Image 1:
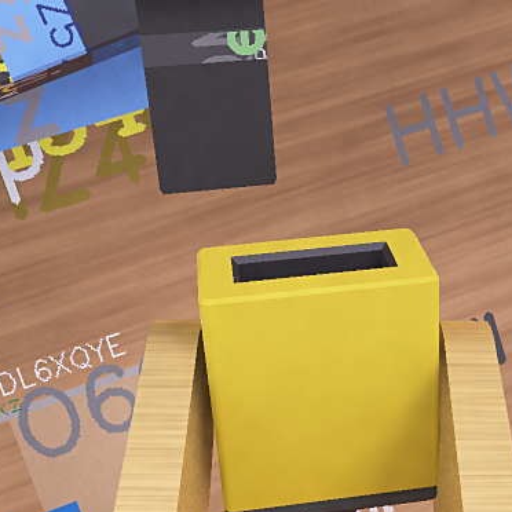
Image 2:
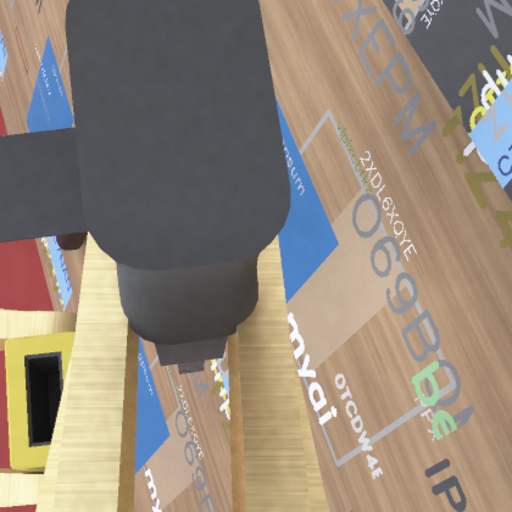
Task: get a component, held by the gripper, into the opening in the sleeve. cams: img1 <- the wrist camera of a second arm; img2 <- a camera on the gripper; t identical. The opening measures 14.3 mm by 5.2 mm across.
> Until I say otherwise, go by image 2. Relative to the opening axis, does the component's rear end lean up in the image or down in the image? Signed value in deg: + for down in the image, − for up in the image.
0
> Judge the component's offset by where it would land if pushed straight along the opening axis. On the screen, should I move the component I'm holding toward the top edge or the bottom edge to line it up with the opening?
bottom
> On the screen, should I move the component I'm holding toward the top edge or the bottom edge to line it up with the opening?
bottom
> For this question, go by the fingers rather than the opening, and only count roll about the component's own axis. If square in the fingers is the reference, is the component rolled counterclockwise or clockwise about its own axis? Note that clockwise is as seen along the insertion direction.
counterclockwise
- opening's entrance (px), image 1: x=312, y=261
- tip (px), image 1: x=218, y=183
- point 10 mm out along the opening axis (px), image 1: x=306, y=161
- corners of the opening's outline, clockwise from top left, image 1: x=237, y=258, x=381, y=244, x=391, y=264, x=239, y=280
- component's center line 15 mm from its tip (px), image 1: x=204, y=54
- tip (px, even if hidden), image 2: x=186, y=334
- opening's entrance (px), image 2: x=45, y=398
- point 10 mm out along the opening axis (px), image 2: x=35, y=392
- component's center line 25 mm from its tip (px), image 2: x=185, y=307
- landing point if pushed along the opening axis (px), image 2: x=186, y=335
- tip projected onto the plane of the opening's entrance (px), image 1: x=218, y=185
